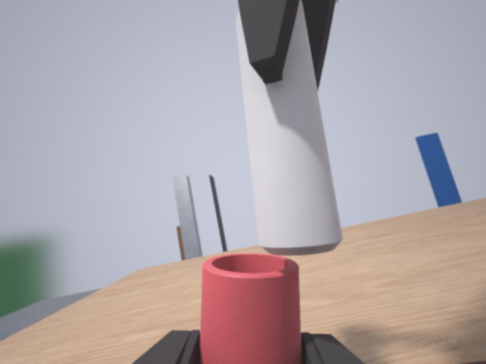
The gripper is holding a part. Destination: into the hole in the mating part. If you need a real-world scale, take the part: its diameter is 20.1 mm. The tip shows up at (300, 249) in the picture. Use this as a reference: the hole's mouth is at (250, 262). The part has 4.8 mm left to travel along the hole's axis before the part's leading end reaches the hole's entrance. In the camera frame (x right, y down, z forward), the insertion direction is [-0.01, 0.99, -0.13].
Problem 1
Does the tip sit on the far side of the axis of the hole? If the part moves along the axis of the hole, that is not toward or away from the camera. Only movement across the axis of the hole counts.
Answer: No
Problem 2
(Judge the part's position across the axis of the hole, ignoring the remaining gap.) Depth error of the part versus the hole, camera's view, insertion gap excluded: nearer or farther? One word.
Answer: nearer
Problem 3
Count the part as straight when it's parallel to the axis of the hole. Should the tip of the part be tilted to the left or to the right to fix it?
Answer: The tip should be tilted to the left.
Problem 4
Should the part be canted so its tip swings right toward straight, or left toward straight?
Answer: Left
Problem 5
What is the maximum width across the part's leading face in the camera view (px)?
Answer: 67 px
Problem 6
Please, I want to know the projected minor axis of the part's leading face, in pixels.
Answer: 10 px
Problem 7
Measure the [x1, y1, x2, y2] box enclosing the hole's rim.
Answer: [211, 254, 289, 273]
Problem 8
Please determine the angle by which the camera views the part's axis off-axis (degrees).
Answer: 81.5 degrees
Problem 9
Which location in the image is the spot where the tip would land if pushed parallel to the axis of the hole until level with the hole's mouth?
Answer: (300, 269)
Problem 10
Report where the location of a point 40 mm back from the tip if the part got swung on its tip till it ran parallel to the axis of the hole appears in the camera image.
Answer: (295, 98)
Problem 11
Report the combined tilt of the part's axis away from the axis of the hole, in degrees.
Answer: 6.3 degrees
